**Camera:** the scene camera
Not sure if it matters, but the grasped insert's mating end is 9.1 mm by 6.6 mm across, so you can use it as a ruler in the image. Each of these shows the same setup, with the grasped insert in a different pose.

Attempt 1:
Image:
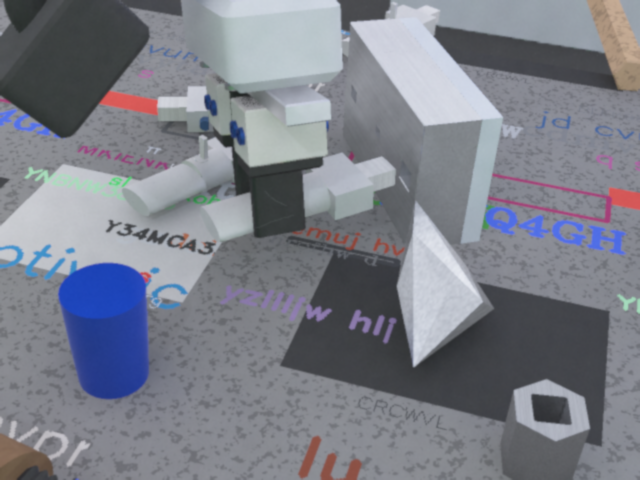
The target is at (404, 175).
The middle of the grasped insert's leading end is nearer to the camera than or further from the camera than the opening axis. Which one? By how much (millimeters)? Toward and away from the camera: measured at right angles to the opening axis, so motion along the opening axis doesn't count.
0.9 mm nearer
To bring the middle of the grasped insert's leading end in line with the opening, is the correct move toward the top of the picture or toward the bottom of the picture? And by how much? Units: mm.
2.3 mm down
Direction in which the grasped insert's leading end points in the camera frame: [0.89, -0.29, 0.35]

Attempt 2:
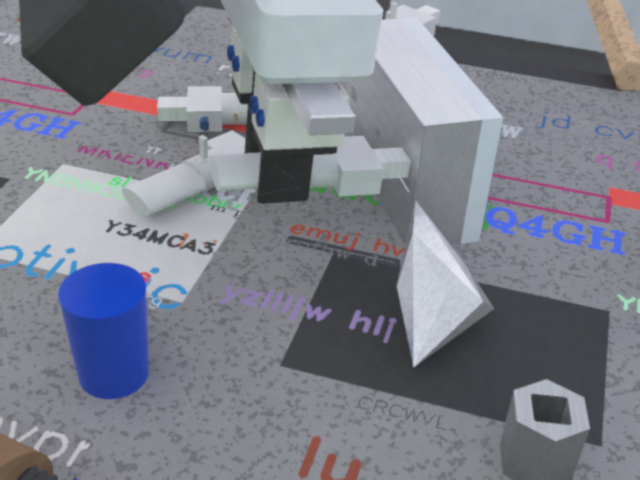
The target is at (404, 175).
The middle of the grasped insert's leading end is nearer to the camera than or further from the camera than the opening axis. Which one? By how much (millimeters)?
3.1 mm nearer
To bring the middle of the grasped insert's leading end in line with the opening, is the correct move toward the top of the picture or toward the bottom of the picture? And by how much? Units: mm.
4.4 mm down
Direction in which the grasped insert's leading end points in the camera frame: [0.96, -0.08, 0.28]

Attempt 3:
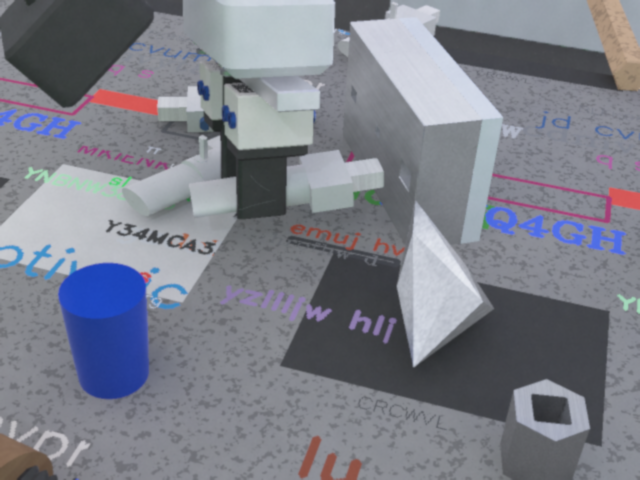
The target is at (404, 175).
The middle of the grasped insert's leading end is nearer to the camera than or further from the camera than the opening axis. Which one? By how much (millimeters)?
3.7 mm further
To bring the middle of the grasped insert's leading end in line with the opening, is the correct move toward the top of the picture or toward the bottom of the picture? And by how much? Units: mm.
1.9 mm down
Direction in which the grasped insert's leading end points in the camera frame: [0.98, -0.16, 0.14]

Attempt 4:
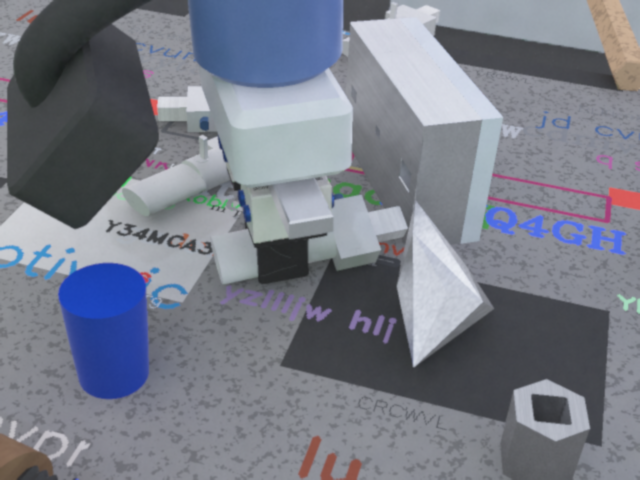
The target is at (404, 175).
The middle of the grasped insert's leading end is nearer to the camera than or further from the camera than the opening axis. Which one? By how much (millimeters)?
1.6 mm further
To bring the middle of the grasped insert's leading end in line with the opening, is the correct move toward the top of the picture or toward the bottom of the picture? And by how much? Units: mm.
16.2 mm up
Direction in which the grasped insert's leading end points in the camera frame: [0.95, -0.20, 0.24]

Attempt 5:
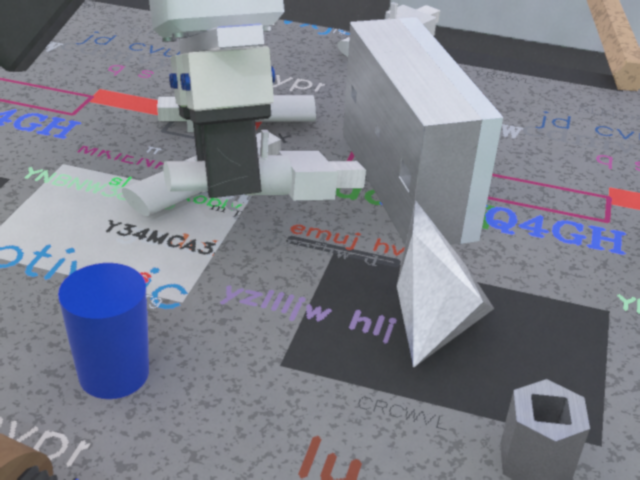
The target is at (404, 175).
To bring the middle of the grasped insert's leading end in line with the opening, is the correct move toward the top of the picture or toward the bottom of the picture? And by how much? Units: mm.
2.1 mm down
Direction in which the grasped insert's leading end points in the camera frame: [0.95, -0.03, 0.30]

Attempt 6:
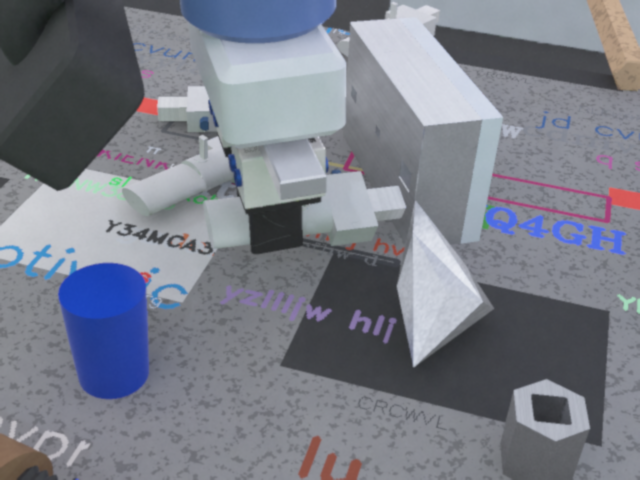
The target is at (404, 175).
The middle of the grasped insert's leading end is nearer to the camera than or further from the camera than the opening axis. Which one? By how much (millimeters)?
5.6 mm nearer
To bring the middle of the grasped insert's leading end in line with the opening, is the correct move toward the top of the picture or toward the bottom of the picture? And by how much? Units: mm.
9.1 mm up
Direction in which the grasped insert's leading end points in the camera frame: [0.95, -0.12, 0.28]

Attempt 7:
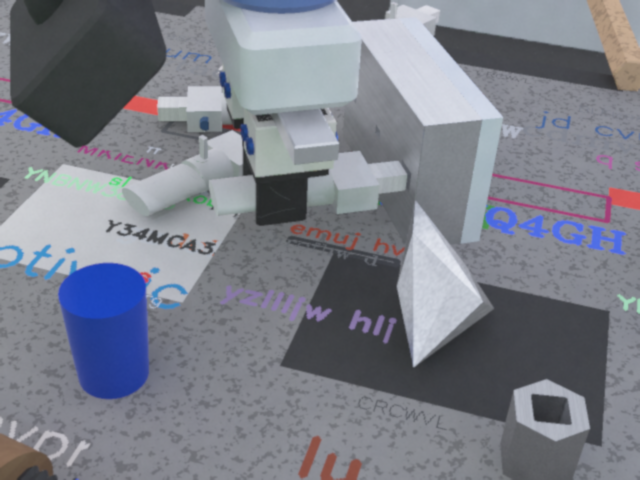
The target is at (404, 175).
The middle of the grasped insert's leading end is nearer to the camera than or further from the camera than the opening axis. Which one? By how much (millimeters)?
0.0 mm
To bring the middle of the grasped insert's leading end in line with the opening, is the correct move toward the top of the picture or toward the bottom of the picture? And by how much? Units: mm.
0.0 mm
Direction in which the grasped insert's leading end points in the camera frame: [0.96, -0.13, 0.24]

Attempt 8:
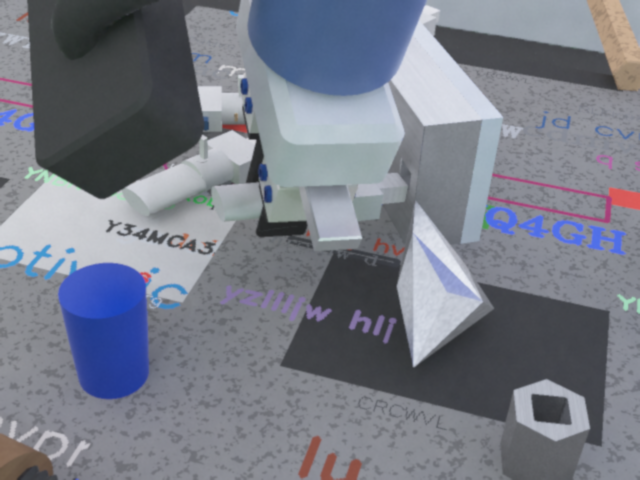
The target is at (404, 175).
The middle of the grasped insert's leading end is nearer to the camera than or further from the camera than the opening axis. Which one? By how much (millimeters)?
3.2 mm further
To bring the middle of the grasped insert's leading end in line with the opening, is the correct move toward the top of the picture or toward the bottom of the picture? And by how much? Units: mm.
4.1 mm up
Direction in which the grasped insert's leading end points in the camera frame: [0.93, -0.10, 0.34]
